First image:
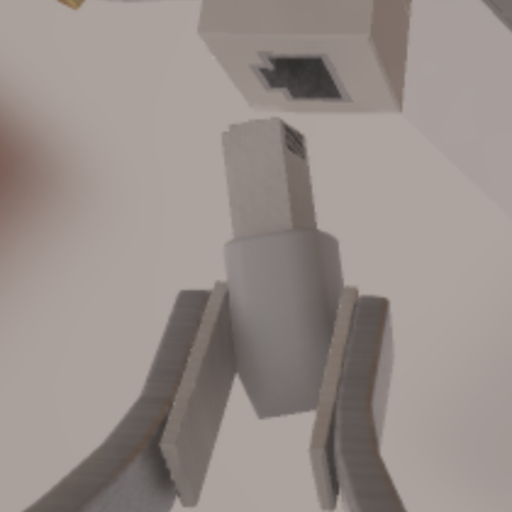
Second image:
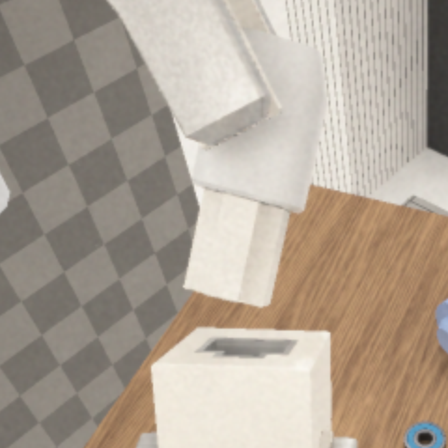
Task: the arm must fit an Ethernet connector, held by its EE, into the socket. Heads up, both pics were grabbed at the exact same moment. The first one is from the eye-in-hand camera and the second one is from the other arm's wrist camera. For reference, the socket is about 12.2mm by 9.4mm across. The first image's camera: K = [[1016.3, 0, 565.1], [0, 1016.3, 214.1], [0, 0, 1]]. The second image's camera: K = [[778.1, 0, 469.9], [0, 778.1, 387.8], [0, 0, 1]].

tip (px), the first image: (268, 129)
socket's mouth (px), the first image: (306, 78)
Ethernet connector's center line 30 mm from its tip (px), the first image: (296, 352)
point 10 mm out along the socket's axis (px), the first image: (298, 144)
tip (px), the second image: (228, 297)
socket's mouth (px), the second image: (248, 345)
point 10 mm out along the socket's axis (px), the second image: (245, 284)
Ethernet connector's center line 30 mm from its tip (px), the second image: (270, 98)
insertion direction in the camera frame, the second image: [-0.04, 0.95, 0.31]
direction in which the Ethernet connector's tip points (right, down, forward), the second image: [-0.25, 0.96, 0.12]
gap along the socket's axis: 8.6 mm
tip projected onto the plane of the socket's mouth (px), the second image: (231, 352)
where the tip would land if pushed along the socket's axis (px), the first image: (275, 72)
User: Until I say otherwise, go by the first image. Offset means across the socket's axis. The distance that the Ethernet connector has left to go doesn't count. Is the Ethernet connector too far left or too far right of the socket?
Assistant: left
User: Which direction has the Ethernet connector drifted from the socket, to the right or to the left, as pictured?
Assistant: It has drifted to the left.
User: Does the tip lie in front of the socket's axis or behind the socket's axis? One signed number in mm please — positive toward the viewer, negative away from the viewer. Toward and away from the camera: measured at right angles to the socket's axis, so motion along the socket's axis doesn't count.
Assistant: 0.5
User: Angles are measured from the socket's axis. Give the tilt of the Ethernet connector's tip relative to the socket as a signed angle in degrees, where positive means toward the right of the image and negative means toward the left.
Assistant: -14°
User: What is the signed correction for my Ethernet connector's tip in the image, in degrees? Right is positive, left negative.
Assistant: 14°
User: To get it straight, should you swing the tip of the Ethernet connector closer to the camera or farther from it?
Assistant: farther
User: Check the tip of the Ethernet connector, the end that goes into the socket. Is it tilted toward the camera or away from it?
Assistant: Toward the camera
